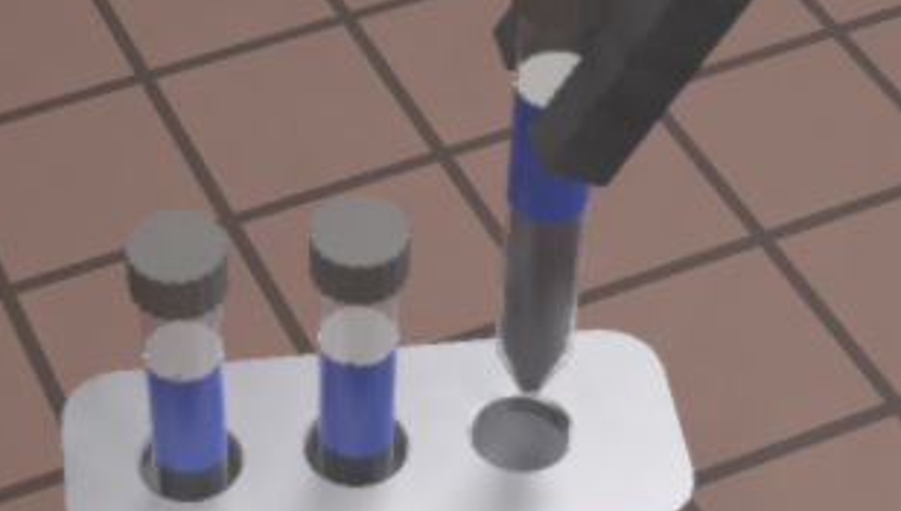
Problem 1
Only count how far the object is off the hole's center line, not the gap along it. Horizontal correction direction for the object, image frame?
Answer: left
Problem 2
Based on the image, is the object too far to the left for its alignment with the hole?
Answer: No
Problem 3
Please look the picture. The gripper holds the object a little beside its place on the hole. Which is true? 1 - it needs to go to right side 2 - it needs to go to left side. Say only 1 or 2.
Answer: 2
